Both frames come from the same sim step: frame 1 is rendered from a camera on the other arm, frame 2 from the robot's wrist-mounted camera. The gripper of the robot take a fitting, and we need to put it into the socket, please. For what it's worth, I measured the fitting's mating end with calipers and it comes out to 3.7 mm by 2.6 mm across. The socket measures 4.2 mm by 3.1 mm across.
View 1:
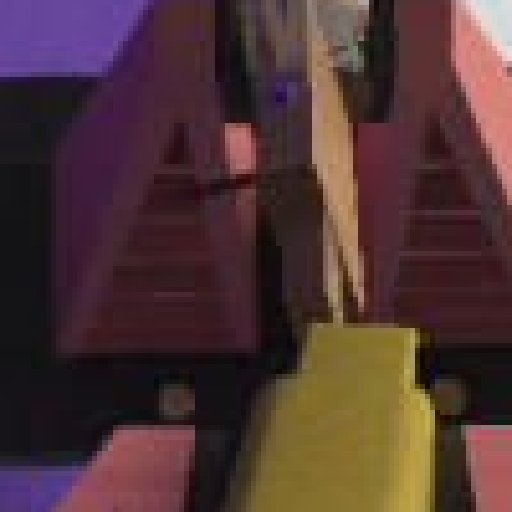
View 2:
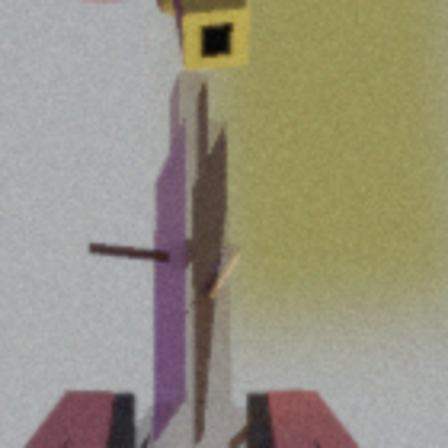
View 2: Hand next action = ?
Tilt the fitting's tail end 8° right and 6° closer to the camera, pivoting on its tip. Turn it 15° counterclockwise, as seen from its tail end. Move the fitting 3.3 mm right and 2.0 mm closer to the camera. Then guide it straight in.

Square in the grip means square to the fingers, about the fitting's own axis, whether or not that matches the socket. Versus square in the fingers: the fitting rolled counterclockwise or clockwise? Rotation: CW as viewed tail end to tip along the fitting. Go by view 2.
Clockwise

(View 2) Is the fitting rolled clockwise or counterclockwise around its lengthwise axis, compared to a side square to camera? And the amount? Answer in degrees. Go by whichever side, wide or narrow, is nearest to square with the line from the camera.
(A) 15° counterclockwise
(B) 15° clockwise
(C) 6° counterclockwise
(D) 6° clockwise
B

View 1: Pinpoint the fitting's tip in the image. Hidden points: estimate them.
(312, 321)

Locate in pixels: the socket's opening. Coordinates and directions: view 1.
(360, 383)

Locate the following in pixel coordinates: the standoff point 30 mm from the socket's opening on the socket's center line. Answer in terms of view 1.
(400, 183)

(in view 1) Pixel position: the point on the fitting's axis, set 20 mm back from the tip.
(307, 153)

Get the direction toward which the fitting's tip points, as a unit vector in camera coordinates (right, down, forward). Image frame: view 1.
[0.02, 0.51, -0.86]

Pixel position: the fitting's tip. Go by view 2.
(188, 83)

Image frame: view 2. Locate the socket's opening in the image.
(216, 40)

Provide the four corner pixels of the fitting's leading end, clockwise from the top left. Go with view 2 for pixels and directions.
(179, 69), (207, 73), (196, 96), (170, 92)

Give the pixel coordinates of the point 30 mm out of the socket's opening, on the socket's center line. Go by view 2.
(271, 311)

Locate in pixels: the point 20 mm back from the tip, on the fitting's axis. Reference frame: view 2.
(189, 275)

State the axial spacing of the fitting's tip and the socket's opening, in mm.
2.7

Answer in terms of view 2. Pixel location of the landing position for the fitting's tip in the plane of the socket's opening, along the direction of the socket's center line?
(184, 62)

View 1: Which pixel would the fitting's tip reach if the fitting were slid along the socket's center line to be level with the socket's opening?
(307, 342)

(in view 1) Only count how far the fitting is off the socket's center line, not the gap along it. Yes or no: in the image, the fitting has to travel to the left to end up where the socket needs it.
No

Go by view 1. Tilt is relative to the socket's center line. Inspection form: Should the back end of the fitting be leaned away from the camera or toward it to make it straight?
The back end should be leaned 6° away from the camera.

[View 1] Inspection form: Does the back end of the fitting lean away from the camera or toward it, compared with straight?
The back end leans 6° toward the camera.
